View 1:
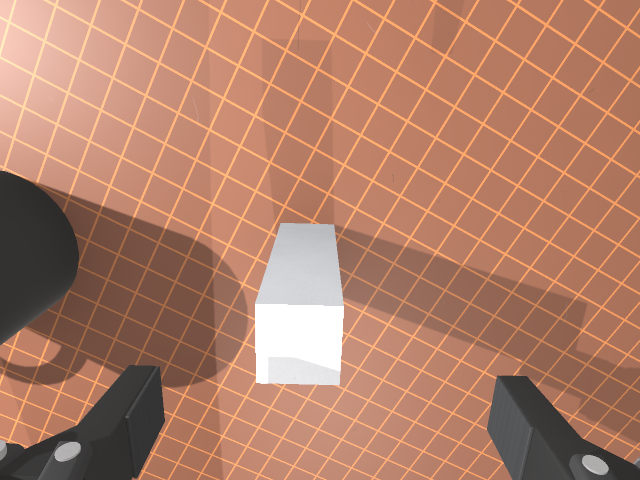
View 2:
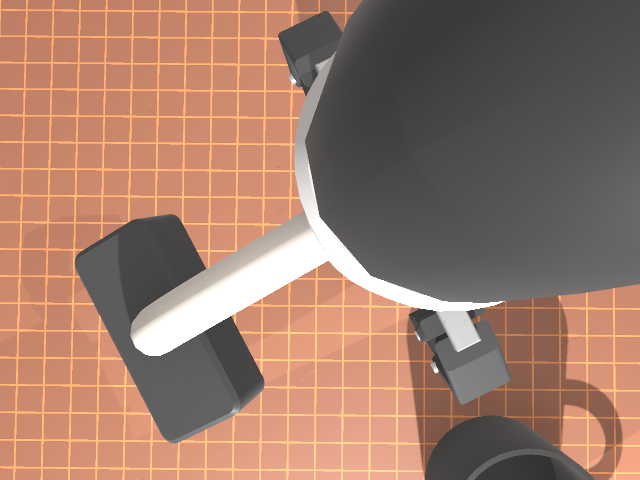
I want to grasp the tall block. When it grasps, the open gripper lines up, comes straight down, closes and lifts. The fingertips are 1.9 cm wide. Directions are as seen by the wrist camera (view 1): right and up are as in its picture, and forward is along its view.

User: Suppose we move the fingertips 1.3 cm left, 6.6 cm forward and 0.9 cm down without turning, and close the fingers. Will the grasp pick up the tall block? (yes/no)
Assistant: no
